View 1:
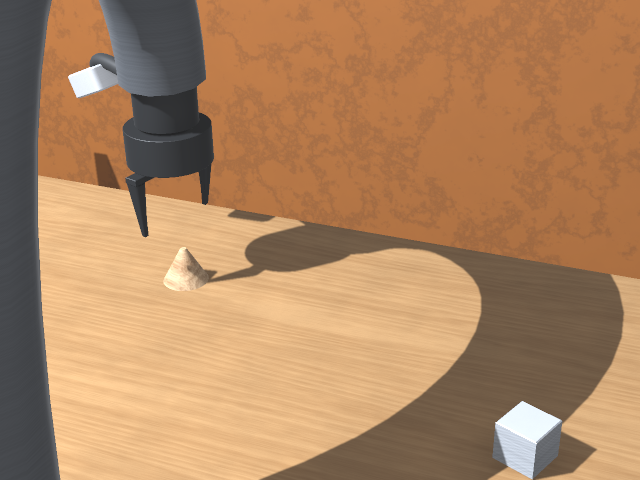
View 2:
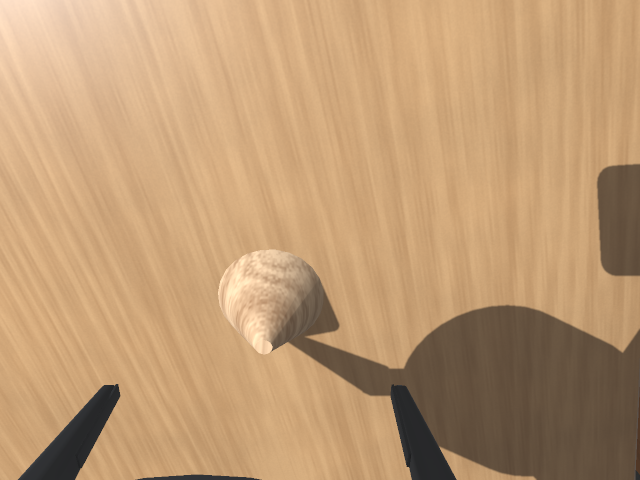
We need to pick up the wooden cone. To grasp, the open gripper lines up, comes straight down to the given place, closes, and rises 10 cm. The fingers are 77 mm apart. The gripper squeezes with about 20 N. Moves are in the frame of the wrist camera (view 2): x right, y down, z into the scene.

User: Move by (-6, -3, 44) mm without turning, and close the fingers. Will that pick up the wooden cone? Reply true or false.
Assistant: false

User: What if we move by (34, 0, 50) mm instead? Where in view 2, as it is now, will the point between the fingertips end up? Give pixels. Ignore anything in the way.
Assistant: (360, 348)

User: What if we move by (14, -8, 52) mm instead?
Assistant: (309, 326)

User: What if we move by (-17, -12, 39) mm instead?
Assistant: (223, 324)

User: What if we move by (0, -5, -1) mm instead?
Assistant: (255, 373)

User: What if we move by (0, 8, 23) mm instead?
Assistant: (265, 391)

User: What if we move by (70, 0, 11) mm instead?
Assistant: (487, 378)
